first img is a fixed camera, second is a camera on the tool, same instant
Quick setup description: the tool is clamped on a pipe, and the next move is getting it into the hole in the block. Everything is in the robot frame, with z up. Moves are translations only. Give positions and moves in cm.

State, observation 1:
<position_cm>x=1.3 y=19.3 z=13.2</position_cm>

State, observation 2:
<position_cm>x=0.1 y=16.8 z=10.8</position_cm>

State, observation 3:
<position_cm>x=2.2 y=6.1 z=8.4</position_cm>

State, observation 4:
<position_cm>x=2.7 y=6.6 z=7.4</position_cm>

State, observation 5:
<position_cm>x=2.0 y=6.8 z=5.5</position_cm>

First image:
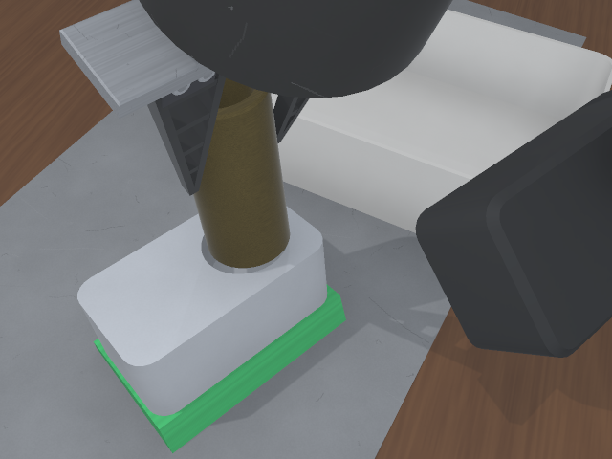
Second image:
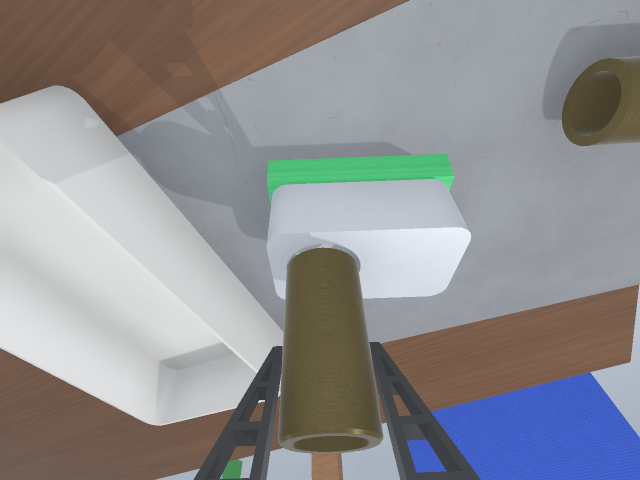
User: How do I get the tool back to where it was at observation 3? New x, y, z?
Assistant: x=2.2 y=6.1 z=8.4
